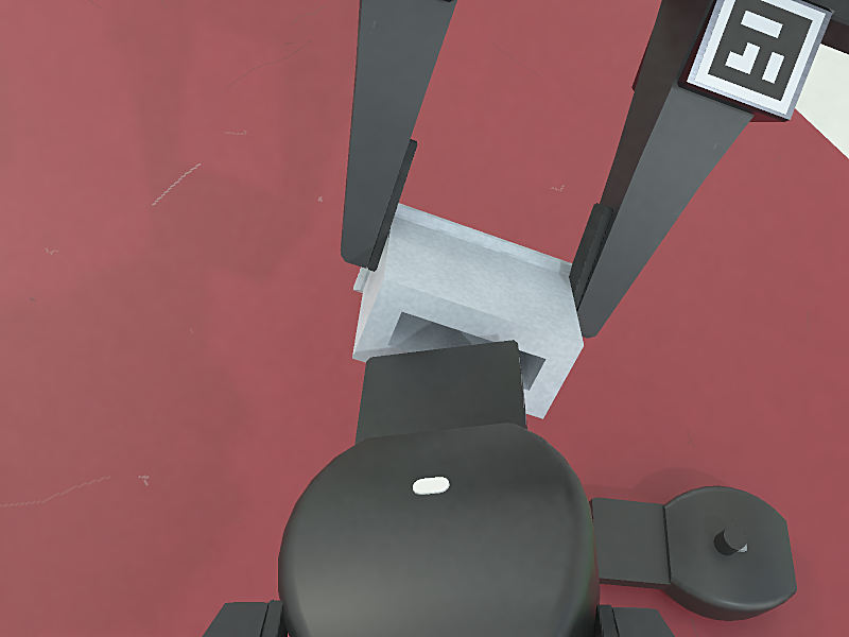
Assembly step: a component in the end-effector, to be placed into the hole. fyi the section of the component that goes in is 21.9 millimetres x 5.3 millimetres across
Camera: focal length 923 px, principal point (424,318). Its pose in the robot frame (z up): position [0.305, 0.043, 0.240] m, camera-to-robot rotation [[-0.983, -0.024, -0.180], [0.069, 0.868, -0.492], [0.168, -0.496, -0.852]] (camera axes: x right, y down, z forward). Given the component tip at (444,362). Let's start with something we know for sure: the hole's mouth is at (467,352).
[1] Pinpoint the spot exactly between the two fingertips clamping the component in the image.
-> (439,623)
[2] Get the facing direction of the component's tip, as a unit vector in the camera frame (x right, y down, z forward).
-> [0.03, -0.56, 0.83]
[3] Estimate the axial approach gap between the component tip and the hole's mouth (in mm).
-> 3.4
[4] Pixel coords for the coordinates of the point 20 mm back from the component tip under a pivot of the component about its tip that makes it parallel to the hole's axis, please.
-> (443,452)
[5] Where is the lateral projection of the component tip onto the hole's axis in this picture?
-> (467,365)
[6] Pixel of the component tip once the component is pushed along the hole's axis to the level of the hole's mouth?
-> (444,349)
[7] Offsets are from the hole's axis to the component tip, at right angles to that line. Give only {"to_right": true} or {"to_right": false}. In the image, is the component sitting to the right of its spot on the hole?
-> {"to_right": false}
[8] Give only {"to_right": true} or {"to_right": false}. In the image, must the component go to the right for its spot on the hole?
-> {"to_right": true}
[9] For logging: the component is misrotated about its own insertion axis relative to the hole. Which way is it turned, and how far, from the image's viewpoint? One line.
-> counterclockwise 30 degrees
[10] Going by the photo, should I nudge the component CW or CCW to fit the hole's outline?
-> Nudge it 30° CW.
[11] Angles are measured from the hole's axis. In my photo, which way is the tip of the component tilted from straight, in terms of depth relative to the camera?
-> Toward the camera
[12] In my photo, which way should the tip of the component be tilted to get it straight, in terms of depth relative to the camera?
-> Away from the camera
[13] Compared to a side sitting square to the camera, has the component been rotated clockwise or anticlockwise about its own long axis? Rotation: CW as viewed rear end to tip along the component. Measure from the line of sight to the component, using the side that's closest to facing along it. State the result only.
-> anticlockwise
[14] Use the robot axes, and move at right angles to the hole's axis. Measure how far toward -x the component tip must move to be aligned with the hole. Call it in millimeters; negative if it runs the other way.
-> 3.3
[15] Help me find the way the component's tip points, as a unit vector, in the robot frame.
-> [-0.17, -0.89, -0.43]
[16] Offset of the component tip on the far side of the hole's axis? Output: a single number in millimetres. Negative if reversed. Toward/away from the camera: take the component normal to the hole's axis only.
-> -0.5
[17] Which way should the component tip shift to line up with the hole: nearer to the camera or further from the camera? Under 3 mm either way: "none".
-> none
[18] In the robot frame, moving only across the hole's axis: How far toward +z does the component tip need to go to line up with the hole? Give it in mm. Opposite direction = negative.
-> 0.3
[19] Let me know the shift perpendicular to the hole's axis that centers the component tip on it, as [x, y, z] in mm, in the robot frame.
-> [-3.3, 0.5, 0.3]
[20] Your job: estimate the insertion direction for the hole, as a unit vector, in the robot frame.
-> [-0.17, -0.87, -0.46]
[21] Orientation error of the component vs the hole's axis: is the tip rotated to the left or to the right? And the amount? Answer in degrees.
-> 0 degrees
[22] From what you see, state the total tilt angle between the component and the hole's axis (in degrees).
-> 2
